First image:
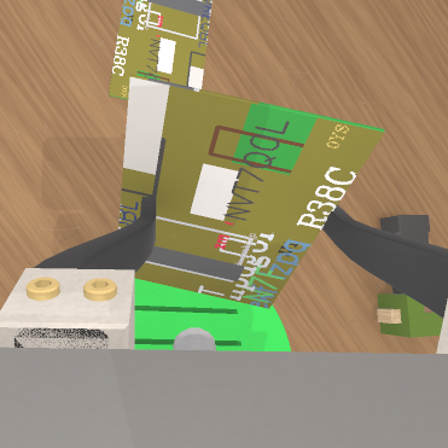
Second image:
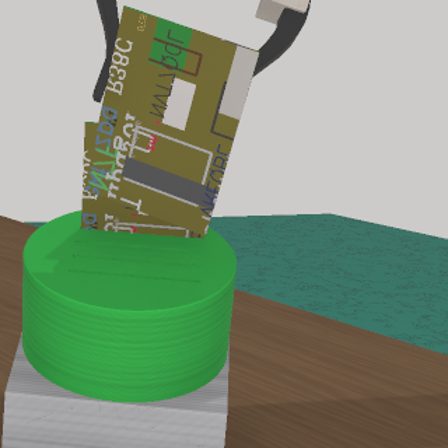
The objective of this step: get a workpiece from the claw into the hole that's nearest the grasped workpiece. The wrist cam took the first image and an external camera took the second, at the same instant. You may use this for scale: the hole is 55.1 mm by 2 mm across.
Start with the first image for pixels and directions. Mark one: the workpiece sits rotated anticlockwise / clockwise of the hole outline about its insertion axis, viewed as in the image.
clockwise

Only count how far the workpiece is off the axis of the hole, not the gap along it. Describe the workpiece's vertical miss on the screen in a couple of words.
Too far down

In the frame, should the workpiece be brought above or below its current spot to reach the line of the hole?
Above

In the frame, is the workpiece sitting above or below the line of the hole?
Below

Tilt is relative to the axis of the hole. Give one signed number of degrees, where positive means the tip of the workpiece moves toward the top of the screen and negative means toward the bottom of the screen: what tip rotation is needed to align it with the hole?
7

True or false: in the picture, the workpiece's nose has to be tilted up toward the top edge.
True

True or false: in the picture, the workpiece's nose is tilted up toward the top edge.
False

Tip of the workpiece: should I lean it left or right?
Left.

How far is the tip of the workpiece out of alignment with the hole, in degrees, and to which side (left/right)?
9 degrees, right

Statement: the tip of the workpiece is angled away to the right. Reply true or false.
true

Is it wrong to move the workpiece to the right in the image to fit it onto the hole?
No

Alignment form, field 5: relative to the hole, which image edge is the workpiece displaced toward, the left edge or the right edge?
Left edge

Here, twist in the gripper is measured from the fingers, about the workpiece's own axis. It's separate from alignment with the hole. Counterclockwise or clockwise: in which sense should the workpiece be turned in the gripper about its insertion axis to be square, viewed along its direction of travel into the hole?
Counterclockwise
